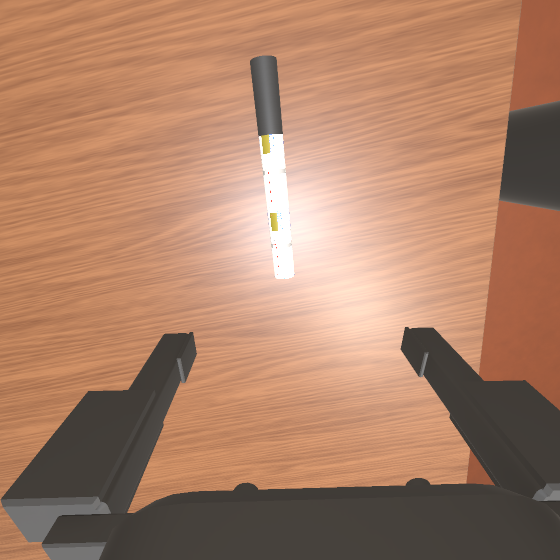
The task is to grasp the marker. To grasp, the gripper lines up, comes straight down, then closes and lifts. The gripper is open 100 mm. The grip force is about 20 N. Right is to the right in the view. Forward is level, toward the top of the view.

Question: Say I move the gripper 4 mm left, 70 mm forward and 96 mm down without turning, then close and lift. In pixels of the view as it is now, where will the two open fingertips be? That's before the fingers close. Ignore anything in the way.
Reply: [213, 176] and [355, 173]

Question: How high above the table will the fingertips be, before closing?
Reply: 6 mm

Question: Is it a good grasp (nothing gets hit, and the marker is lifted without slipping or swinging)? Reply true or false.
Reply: true

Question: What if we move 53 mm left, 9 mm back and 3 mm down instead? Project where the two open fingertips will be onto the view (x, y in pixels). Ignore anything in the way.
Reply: [94, 355] and [293, 350]

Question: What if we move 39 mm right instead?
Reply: [276, 342] and [481, 337]
